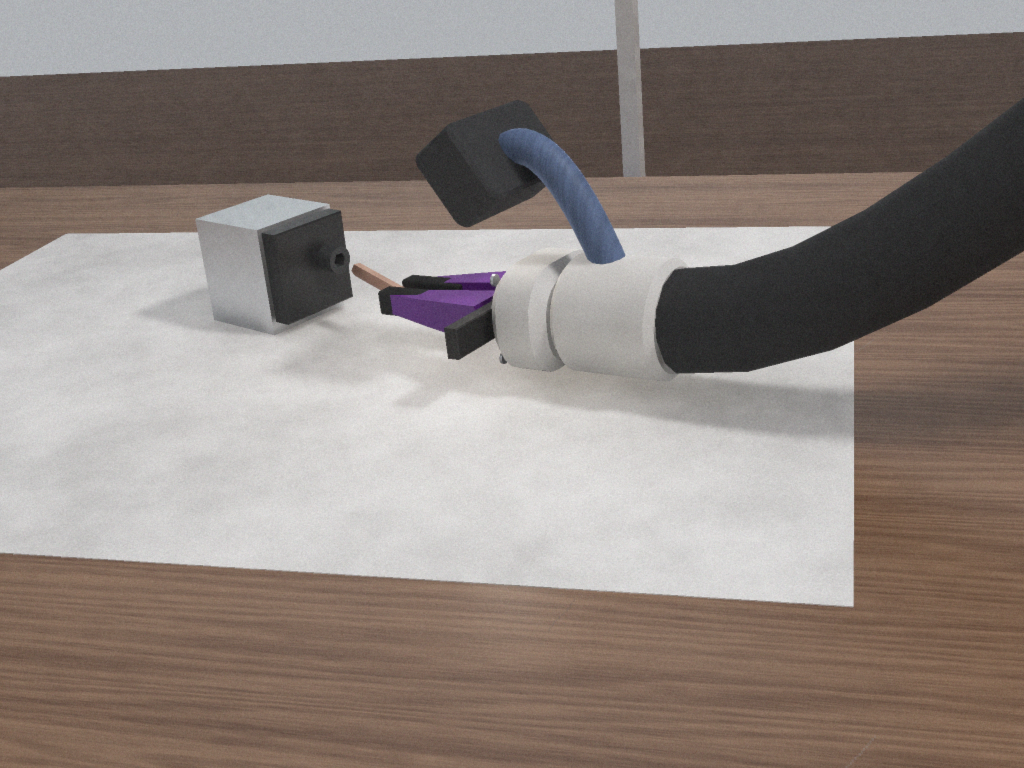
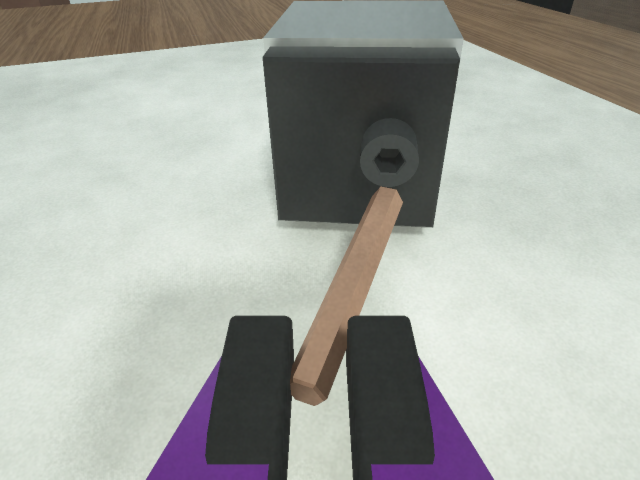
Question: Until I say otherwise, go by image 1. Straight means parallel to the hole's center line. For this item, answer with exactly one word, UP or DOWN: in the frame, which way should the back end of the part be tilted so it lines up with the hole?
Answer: UP
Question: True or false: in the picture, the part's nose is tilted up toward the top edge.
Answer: True
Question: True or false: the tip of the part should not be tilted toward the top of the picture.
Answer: True
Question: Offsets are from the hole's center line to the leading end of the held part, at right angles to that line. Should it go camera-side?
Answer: Yes.
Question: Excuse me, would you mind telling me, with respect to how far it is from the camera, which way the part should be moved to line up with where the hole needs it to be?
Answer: Nearer the camera
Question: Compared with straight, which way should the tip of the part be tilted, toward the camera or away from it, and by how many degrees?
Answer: Toward the camera, 11°
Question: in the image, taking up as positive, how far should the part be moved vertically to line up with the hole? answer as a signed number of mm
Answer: +2.4 mm
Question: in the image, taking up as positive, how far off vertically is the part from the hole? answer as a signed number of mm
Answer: -2.4 mm
